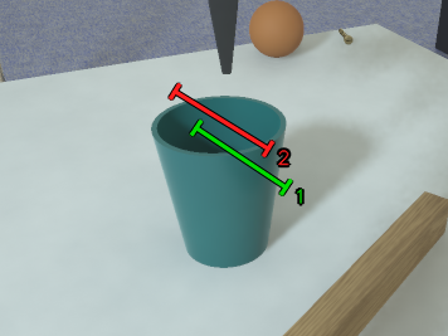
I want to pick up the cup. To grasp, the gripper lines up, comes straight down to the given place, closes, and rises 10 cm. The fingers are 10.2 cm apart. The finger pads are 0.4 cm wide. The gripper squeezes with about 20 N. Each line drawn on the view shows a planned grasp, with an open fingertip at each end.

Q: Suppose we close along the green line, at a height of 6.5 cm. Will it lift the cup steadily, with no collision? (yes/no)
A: yes
